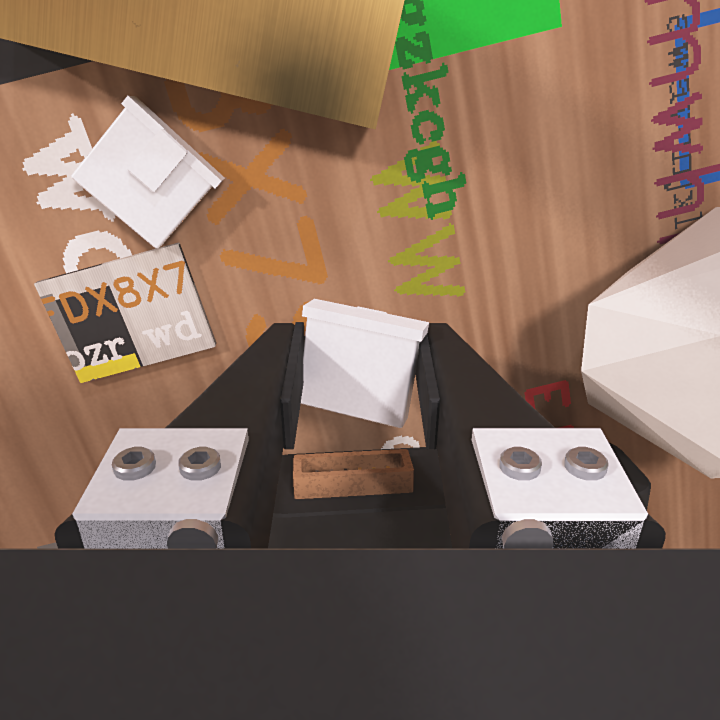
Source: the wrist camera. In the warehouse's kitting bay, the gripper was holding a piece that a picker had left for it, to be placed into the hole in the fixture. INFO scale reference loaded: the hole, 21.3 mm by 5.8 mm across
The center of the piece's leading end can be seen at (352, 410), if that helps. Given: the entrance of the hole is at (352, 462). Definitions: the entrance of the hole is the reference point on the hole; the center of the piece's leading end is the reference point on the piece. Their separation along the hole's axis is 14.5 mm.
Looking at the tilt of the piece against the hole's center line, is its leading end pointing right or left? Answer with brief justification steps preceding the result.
Leading end at (352, 410)
10 mm back along its center line: (359, 363)
If it were straight, that would be at (351, 362)
The difference has a component of 7.7 px right
At about 5.3 px/mm, that's 7.7 / 5.3 = 1.5 mm
Its tail end leans asin(1.5 / 10) = 9° that way, so its leading end points left
=> Left
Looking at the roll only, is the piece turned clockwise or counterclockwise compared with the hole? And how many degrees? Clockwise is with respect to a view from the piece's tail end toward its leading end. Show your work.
Across its leading end, its midline runs from (302, 398) to (405, 423)
Matched to the hole, that would run from (298, 406) to (405, 415)
So it's rolled about 21° clockwise
=> Clockwise, 21°
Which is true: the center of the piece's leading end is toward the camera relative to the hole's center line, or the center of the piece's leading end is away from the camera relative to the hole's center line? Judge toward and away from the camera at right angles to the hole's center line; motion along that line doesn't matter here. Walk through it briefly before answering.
Leading end at (352, 410), hole at (352, 462)
Gap along the axis ≈ 14.5 mm
Pushed straight in, it lands at (354, 475)
Its miss has a component of 12.5 px toward the camera
Scale that way ≈ 2.54 px/mm
Offset = 12.5 / 2.54 = 4.9 mm
=> Toward
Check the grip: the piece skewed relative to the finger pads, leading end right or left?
Left
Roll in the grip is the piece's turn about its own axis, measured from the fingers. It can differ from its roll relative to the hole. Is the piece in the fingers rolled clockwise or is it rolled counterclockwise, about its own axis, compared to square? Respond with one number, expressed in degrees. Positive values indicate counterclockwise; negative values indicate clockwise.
-16
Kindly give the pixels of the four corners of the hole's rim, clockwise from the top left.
(301, 458), (401, 453), (404, 467), (301, 472)
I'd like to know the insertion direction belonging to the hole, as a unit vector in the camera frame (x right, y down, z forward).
[0.02, 0.93, 0.37]
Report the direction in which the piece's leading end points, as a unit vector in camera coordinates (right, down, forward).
[-0.13, 0.93, 0.35]
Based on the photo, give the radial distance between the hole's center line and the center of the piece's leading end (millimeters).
4.9 mm
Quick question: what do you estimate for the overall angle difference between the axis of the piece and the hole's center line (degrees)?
8°
